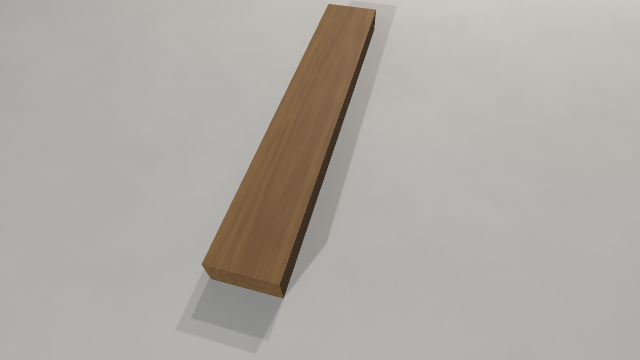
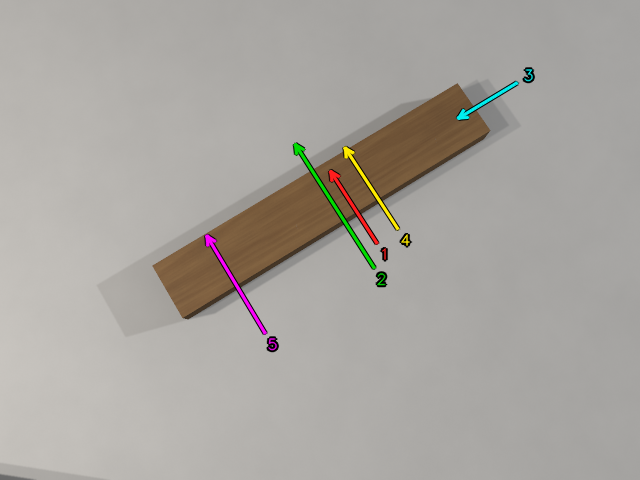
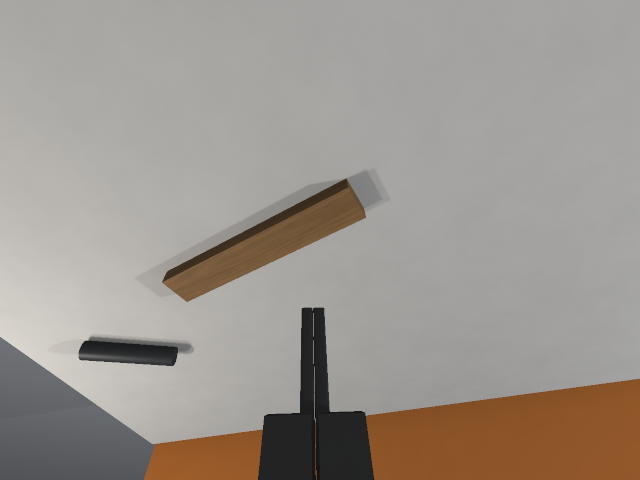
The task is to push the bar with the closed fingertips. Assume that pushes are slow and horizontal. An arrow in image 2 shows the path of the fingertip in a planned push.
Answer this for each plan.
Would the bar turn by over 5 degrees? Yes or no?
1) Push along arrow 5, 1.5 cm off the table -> Yes
